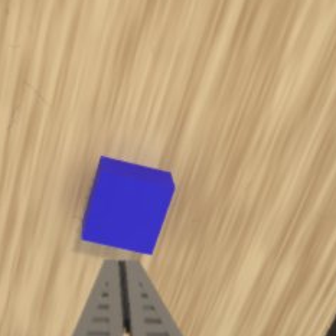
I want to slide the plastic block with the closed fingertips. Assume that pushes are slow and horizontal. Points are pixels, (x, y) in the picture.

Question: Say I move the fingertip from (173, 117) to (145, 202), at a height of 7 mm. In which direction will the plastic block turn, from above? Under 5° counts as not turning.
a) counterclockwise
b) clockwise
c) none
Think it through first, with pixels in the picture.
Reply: In the picture, it goes mostly down.
The center of mass is at (126, 205).
The push's line passes right of the center of mass.
Pushing down, right of the center of mass, turns it clockwise.
Answer: b
